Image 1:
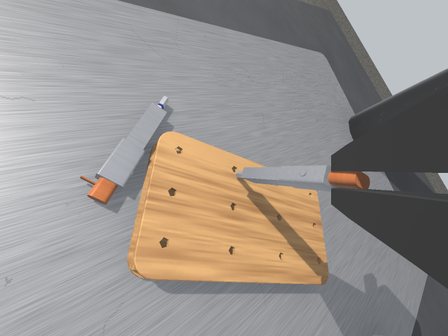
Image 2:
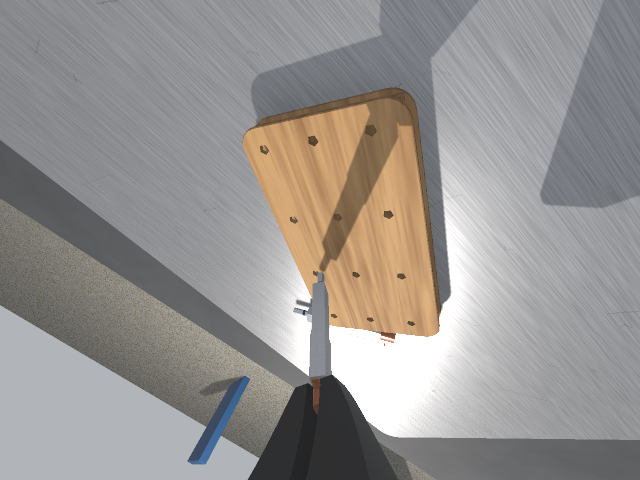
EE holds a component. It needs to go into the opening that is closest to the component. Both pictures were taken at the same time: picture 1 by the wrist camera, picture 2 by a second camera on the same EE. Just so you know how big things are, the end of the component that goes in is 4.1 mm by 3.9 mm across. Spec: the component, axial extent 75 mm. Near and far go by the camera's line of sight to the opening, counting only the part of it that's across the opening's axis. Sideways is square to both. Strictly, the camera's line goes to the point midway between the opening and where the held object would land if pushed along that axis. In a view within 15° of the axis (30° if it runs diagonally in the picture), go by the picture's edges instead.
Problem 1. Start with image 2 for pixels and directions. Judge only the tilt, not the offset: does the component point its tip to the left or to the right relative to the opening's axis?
Left
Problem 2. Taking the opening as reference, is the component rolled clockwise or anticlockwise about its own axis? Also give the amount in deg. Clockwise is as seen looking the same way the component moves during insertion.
Hard to tell from this view: probably between 28.0° clockwise and 10.0° anticlockwise. I'd look again from closer, or from another side.
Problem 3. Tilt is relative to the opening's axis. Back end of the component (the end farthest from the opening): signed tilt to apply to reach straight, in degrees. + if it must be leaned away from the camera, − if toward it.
11.6°
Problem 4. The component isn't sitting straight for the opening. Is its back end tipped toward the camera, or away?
Toward
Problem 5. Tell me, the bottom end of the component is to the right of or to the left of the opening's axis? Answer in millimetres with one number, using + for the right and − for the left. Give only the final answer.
2.6
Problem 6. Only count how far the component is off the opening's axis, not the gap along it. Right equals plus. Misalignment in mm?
2.6 mm
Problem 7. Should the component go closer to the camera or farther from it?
Farther
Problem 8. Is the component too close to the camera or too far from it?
Too close
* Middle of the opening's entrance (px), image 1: (234, 169)
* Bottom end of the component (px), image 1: (238, 174)
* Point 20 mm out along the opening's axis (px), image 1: (255, 157)
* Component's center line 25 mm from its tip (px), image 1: (264, 175)
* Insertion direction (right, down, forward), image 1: [-0.56, 0.33, 0.76]
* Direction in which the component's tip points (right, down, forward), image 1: [-0.50, 0.00, 0.87]
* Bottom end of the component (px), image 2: (320, 274)
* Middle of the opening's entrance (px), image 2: (316, 273)
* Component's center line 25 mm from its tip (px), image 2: (320, 307)
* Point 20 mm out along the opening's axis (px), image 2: (303, 299)
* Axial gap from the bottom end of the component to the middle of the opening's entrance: 1.9 mm
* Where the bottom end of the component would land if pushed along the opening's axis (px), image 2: (321, 272)
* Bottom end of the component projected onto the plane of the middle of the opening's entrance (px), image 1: (236, 175)
